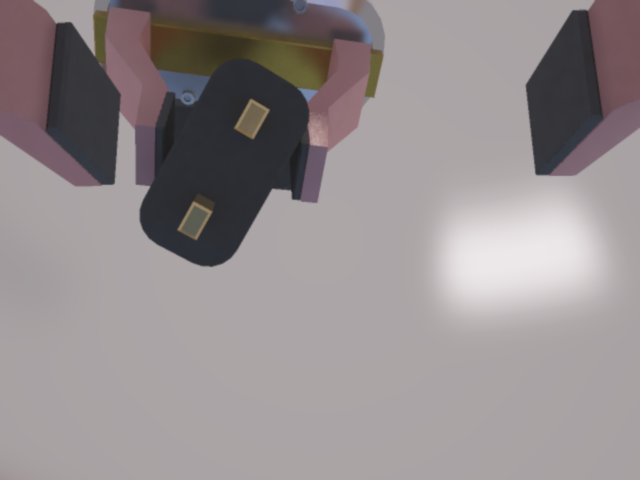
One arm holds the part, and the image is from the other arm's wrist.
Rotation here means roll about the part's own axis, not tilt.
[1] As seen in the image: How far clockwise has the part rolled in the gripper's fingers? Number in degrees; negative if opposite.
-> 23.7
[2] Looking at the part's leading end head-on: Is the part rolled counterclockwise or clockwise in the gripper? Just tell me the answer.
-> Clockwise
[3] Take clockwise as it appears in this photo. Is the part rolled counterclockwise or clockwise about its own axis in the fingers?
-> Clockwise
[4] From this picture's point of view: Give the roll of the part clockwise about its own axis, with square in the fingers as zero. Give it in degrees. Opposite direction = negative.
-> 23.7
